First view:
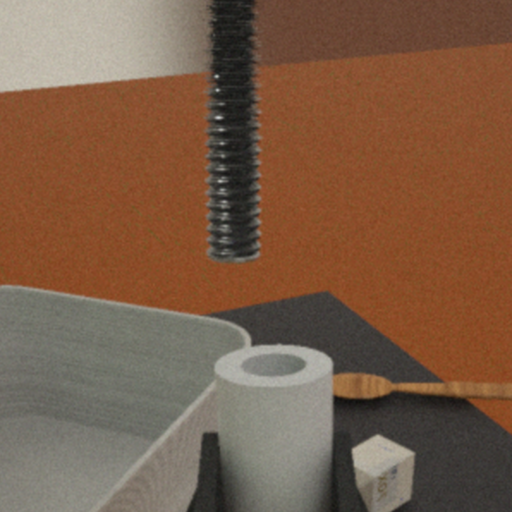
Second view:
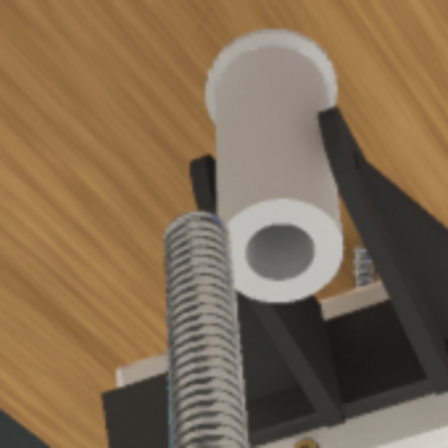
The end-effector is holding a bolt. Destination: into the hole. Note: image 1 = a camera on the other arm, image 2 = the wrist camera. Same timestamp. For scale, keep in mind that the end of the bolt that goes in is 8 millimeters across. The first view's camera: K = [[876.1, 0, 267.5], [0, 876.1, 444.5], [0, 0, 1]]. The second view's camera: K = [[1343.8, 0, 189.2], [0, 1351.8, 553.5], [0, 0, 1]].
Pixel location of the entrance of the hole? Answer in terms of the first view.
(273, 364)
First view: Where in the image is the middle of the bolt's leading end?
(233, 257)
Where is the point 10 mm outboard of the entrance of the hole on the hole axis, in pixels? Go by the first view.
(271, 293)
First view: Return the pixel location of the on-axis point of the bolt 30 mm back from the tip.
(232, 29)
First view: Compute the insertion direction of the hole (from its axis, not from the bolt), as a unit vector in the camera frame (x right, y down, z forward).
[0.03, 0.90, 0.44]
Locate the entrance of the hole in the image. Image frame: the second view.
(280, 252)
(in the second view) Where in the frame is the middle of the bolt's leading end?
(197, 237)
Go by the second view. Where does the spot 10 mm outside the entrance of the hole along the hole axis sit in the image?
(282, 303)
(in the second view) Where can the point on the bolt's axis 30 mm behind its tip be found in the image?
(207, 416)
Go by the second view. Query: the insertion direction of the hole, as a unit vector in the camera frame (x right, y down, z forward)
[0.01, -0.77, 0.64]
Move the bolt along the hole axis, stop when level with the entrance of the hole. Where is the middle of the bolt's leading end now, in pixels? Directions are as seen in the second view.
(197, 179)
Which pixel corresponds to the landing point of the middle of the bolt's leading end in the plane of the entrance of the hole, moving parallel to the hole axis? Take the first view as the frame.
(237, 332)
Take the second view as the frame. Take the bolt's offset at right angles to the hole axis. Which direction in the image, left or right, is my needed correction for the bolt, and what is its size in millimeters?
Right, 10.0 mm
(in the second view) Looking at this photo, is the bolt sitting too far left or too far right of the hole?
It's sitting too far left.
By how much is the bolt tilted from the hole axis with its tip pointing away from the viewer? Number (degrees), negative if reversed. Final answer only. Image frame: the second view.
0
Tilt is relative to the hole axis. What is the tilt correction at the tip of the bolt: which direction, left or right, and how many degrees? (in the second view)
Right, 2°
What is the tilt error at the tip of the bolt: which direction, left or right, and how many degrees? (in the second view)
Left, 2°
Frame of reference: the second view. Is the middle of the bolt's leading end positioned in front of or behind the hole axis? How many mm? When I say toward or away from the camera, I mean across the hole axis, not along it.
In front, 11.4 mm
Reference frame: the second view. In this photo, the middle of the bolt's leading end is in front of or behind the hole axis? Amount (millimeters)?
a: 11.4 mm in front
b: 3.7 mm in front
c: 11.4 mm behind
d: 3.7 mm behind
a
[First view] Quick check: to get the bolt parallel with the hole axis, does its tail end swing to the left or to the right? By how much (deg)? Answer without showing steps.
Left, 2°
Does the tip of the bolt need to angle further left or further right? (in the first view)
Further right
